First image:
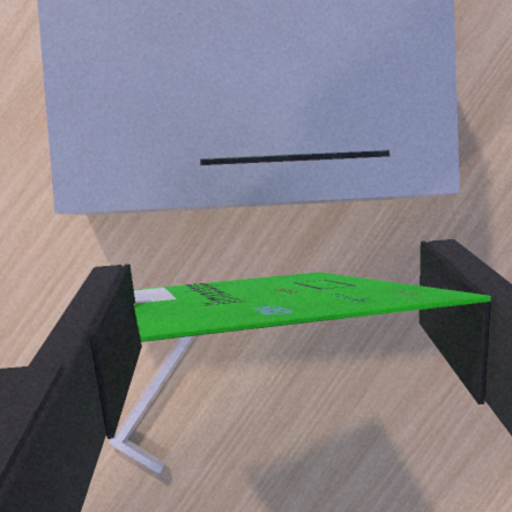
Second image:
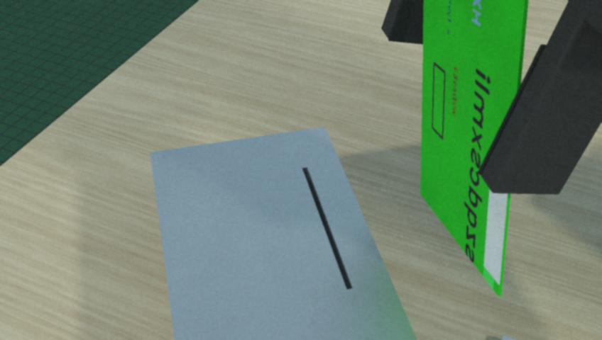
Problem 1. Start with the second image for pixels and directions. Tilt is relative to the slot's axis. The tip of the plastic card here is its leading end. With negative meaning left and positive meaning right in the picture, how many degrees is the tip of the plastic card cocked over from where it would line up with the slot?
5°
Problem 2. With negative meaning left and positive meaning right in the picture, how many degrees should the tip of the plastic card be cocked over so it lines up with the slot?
-5°
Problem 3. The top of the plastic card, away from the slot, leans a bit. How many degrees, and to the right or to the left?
5° to the left
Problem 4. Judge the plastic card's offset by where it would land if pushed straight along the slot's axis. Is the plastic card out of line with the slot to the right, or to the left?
right
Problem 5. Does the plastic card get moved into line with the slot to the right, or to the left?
left
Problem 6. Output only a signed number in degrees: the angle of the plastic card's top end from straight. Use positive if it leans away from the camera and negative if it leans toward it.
10
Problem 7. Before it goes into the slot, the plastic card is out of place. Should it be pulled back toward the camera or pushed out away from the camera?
Pushed out
